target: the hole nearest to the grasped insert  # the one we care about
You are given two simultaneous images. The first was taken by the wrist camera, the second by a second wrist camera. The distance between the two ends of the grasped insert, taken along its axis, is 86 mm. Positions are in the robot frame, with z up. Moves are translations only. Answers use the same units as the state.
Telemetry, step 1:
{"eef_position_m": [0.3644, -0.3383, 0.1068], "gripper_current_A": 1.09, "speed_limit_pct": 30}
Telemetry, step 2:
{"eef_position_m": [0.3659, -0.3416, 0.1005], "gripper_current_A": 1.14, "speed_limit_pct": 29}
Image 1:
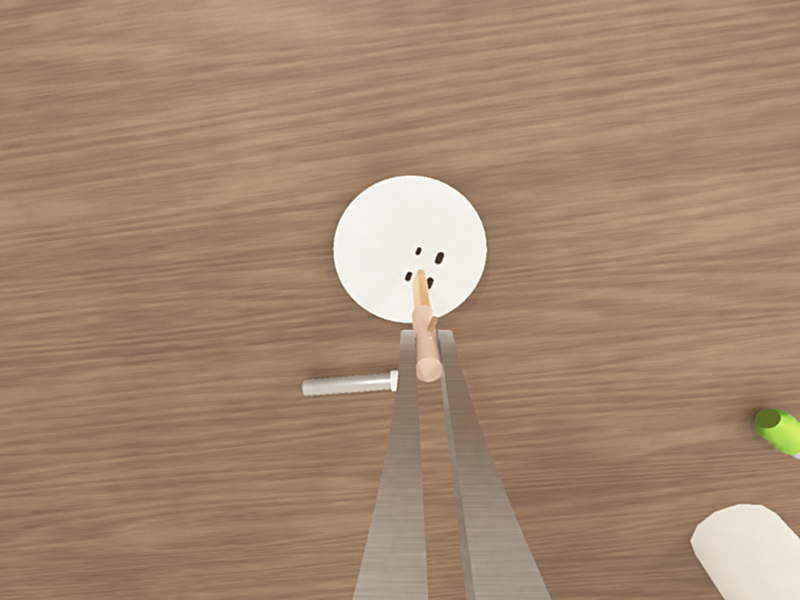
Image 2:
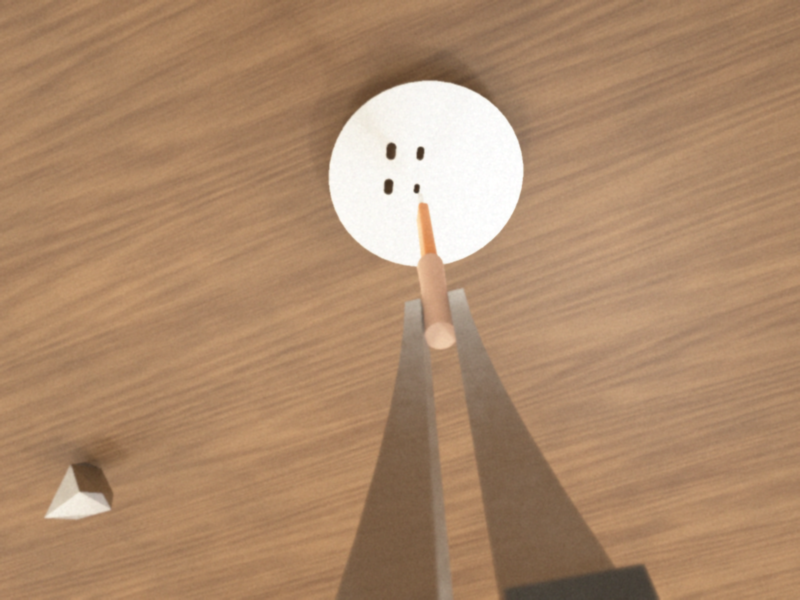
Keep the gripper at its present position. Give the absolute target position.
[0.3659, -0.3416, 0.1005]
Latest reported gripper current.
1.14 A
